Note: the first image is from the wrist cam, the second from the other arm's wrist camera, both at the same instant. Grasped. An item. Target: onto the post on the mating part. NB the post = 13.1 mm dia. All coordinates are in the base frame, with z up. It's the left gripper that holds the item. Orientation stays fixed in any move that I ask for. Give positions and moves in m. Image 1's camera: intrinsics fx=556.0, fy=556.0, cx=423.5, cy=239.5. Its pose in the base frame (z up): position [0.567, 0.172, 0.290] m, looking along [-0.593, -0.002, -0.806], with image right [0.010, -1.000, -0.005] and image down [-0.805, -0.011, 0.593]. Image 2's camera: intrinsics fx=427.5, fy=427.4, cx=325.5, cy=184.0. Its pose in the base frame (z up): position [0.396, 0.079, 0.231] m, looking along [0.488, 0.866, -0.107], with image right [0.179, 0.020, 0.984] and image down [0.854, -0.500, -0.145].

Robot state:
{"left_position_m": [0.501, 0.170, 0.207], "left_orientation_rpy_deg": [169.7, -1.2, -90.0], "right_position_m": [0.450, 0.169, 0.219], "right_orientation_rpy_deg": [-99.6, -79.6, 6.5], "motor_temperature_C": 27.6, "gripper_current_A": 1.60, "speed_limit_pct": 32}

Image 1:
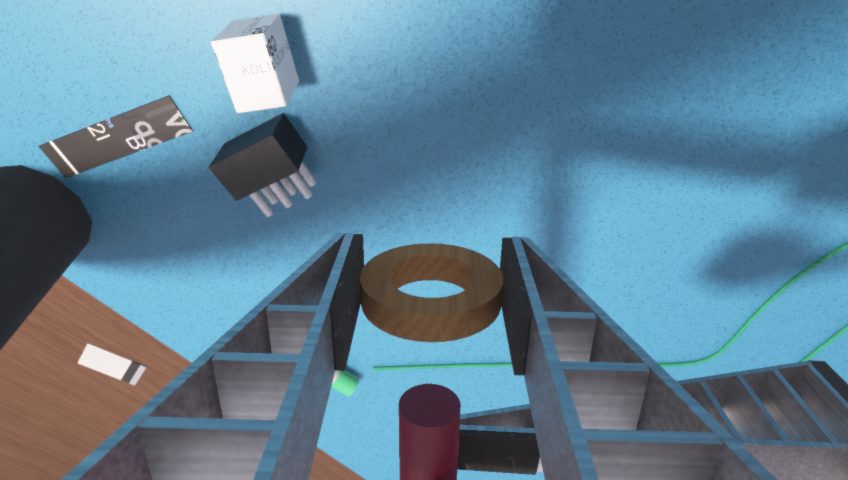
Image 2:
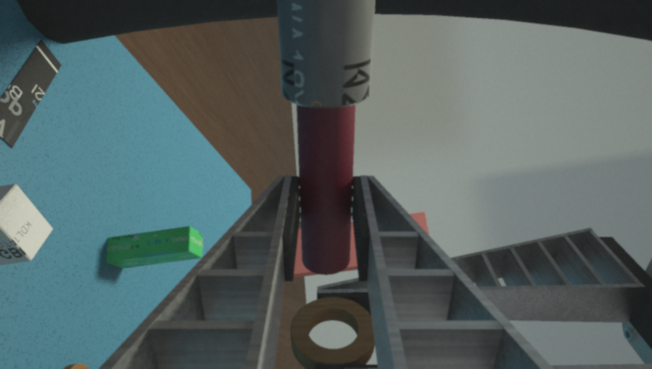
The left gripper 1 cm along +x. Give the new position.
[0.511, 0.170, 0.207]
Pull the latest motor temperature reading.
27.6 C
